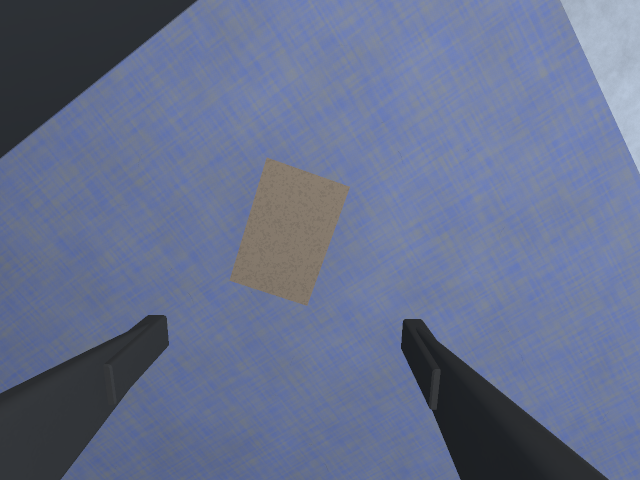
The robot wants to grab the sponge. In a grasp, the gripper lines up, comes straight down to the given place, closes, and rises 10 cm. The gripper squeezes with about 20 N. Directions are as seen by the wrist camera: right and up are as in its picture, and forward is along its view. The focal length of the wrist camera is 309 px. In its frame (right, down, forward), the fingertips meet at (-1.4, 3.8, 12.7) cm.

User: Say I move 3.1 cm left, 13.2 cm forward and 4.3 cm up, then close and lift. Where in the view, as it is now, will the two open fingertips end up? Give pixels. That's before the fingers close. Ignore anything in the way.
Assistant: (208, 233) and (323, 235)

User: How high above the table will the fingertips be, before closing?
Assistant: 0.7 cm

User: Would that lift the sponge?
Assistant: No.

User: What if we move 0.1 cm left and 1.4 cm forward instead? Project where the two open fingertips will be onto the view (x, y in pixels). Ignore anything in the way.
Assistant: (180, 321) and (391, 325)

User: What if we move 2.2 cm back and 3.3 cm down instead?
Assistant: (137, 445) and (418, 449)

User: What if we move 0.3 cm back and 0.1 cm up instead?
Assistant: (164, 329) and (403, 333)

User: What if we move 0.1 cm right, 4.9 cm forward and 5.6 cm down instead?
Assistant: (212, 403) and (381, 405)
